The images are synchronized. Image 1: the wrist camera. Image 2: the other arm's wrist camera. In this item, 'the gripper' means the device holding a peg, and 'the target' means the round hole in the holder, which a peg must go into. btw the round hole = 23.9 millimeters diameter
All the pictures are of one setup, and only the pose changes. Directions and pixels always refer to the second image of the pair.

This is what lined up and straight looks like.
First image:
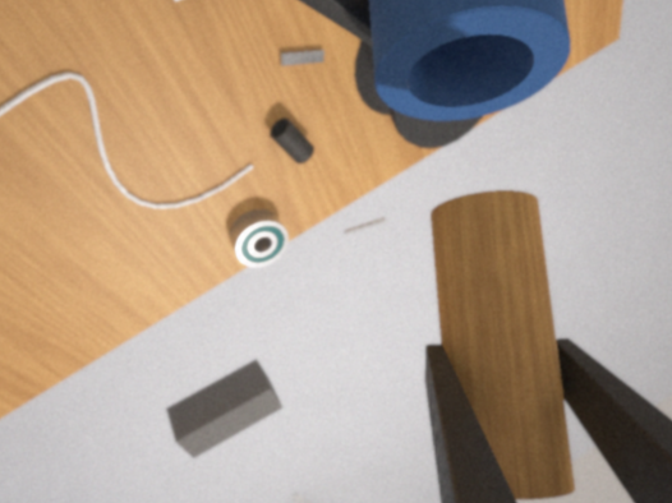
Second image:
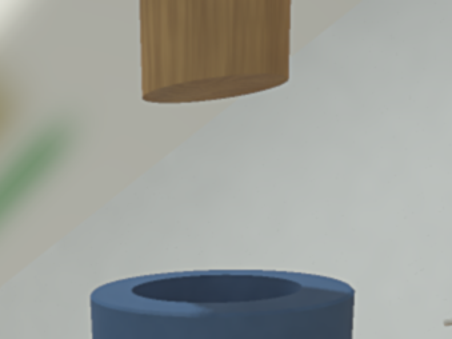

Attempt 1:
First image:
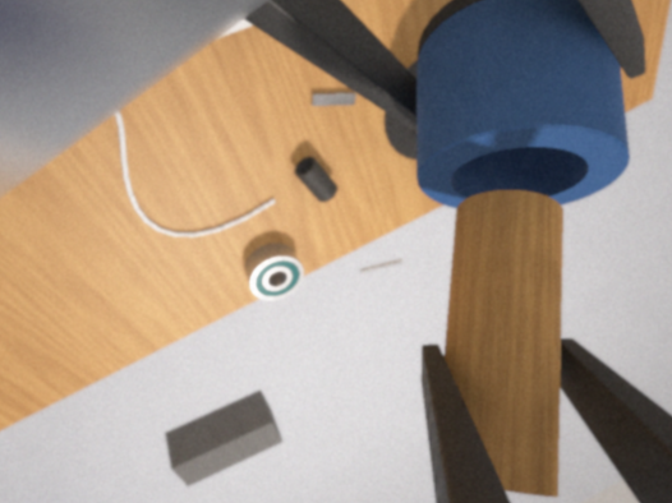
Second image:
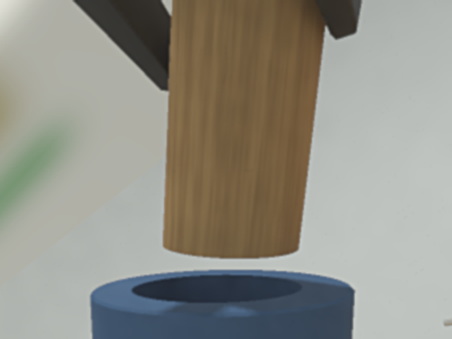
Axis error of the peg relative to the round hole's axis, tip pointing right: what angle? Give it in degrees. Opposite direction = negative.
-4
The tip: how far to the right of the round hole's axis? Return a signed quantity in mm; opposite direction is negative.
2
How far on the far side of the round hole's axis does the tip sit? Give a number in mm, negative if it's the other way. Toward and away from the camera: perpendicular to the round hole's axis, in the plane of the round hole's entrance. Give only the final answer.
2
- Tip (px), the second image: x=228, y=245
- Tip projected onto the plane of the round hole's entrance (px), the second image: x=227, y=283
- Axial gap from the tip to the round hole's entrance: 6 mm

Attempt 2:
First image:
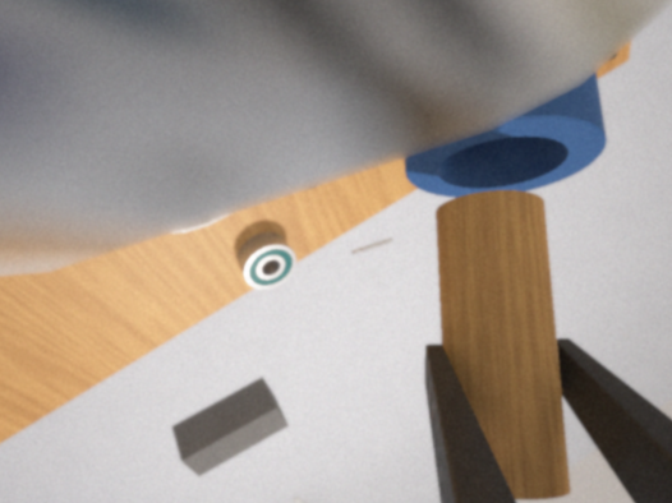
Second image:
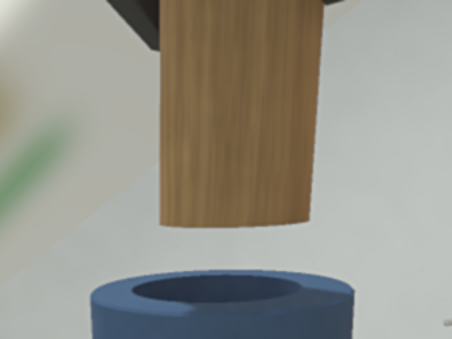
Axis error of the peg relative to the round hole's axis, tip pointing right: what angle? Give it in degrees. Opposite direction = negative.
-2
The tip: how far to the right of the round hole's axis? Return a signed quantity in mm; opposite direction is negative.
2
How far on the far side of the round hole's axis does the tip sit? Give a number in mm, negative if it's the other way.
-4
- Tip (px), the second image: x=231, y=222
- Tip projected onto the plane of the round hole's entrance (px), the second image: x=230, y=291
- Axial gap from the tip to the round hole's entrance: 10 mm

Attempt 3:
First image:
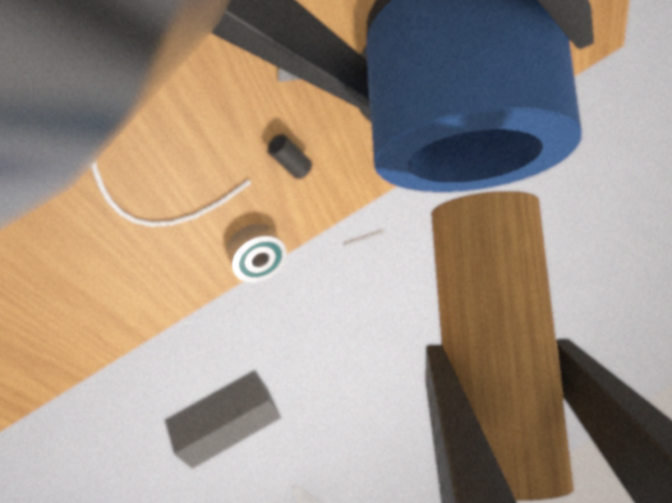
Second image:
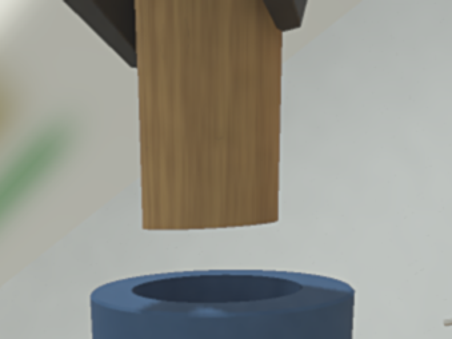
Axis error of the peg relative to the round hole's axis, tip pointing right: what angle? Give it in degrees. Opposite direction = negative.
0
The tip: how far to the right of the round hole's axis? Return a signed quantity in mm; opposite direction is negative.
-1
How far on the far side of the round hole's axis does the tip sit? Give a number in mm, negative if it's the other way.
2
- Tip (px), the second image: x=207, y=224
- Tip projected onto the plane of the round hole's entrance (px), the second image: x=207, y=285
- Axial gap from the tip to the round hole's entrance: 9 mm
